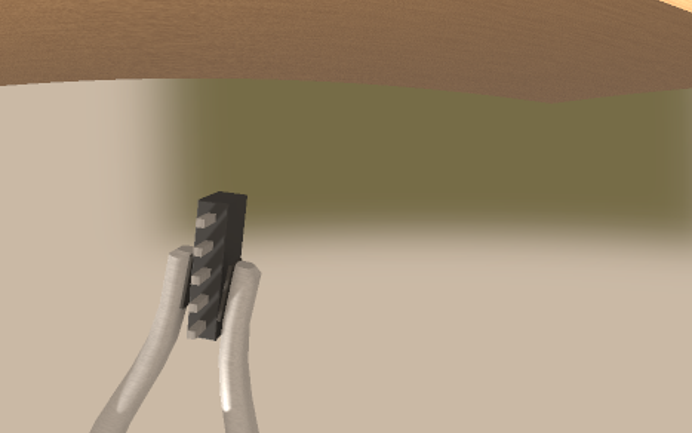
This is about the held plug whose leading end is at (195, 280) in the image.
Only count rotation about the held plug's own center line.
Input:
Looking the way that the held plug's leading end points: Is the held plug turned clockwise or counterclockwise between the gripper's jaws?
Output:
Clockwise

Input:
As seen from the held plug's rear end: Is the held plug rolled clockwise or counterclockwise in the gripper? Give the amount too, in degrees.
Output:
Clockwise, 6.5 deg

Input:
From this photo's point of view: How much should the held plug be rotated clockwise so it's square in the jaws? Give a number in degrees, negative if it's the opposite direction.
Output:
6.5
